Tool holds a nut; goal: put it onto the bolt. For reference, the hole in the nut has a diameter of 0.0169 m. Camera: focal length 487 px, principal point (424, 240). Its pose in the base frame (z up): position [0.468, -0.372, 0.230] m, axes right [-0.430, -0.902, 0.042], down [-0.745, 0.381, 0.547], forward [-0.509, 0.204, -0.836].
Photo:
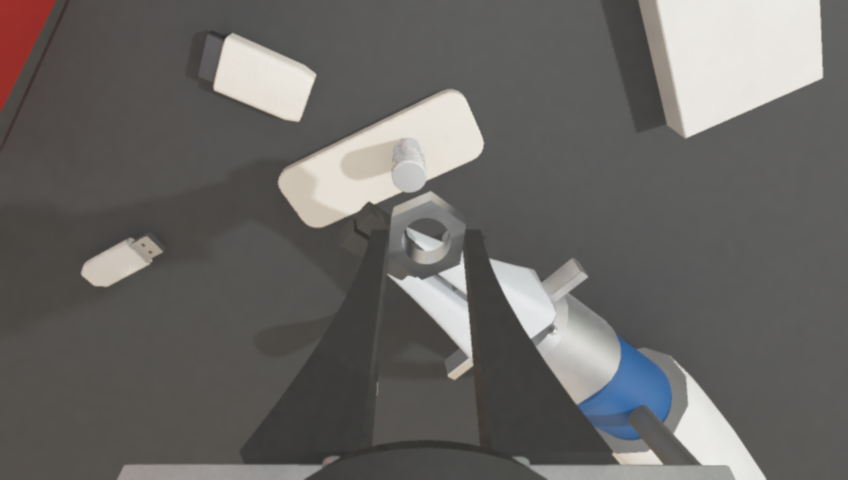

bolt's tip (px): (409, 177)
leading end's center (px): (426, 229)
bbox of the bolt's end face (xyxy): [392, 162, 425, 192]
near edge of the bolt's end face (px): (408, 162)
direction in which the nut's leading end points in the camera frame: [0.01, -0.32, 0.95]
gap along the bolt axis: 4.07 cm
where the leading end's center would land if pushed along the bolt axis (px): (422, 181)
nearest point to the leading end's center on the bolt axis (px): (411, 225)
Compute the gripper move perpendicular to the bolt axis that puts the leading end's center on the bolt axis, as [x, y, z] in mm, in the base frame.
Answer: [4.1, 4.3, 0.0]
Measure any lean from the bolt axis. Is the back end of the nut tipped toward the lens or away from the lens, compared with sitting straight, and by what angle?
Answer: Toward the lens, 15°
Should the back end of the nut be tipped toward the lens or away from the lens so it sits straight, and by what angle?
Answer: Away from the lens, 15°
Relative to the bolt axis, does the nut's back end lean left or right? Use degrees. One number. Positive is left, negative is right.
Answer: 2
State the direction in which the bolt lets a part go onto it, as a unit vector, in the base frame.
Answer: [0.00, 0.00, -1.00]
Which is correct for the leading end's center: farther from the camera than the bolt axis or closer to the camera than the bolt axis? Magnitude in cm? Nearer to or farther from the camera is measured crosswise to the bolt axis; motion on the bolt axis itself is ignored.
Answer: farther, 0.21 cm
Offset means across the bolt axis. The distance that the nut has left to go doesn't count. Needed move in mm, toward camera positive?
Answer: 2.1 mm
